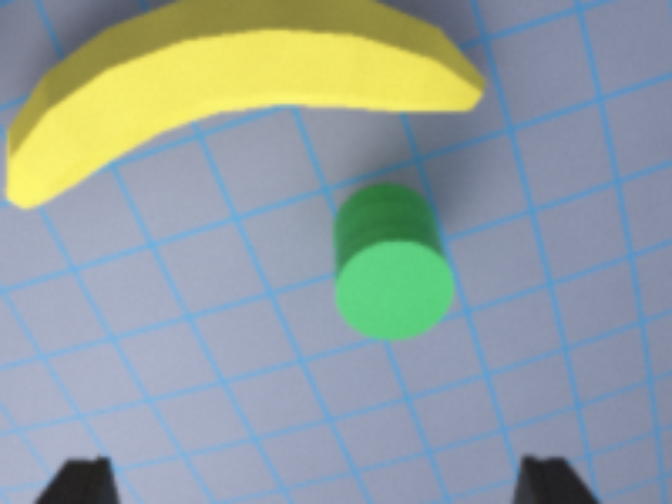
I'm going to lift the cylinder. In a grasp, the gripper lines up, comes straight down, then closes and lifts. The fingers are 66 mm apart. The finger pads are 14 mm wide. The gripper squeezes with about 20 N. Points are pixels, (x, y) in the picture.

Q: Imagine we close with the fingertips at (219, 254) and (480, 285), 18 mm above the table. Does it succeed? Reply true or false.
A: true
